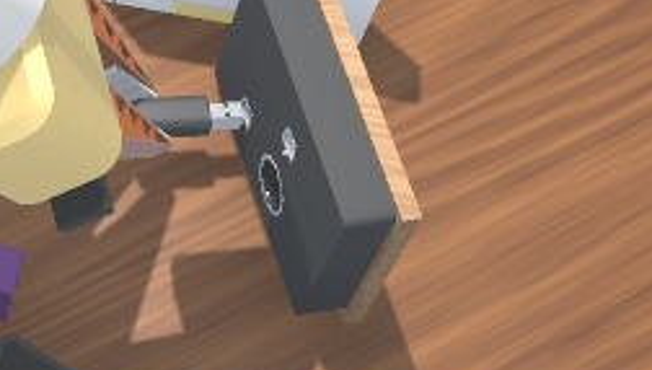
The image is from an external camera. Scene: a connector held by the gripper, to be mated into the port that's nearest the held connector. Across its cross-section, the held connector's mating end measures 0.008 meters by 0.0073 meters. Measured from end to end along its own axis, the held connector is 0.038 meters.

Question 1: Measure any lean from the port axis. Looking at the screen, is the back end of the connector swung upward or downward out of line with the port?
upward
